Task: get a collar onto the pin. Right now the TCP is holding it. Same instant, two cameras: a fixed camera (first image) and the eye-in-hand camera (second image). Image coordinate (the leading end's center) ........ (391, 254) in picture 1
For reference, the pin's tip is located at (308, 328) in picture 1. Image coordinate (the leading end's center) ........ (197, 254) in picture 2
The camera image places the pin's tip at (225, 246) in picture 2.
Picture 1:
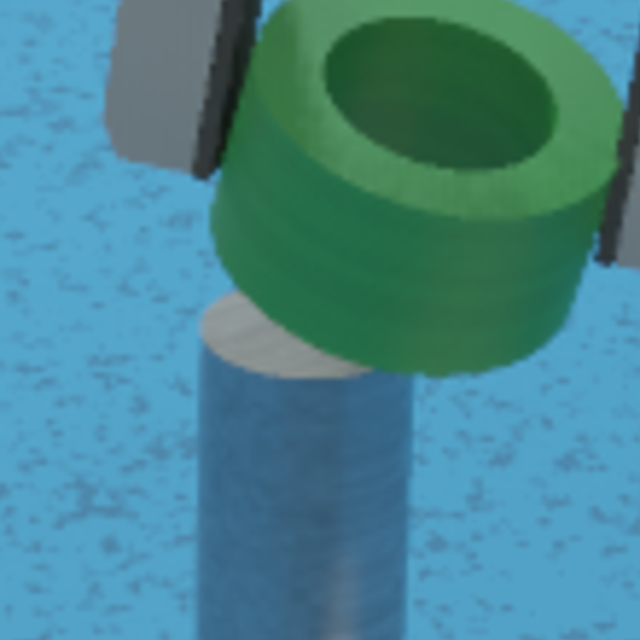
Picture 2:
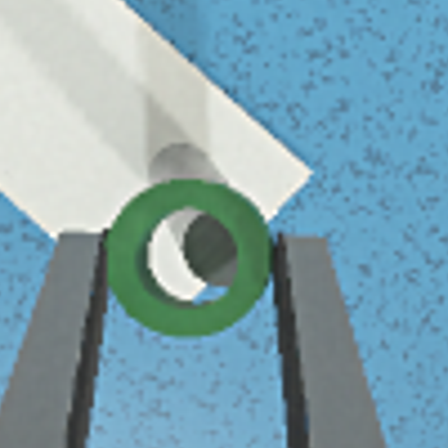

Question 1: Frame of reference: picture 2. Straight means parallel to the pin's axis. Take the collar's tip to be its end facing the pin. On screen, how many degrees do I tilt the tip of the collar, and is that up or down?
11°, up
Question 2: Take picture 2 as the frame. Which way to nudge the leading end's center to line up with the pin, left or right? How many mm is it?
Right, 4 mm
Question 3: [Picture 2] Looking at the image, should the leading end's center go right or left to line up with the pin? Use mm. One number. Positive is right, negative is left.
4
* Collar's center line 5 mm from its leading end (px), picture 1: (416, 171)
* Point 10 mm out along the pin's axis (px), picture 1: (313, 132)
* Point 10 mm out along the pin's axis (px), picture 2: (238, 266)
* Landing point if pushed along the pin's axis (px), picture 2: (193, 246)
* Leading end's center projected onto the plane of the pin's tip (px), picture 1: (388, 337)
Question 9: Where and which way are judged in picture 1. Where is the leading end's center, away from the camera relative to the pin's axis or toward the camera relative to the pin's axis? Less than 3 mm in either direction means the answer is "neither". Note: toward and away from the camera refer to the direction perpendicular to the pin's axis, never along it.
neither
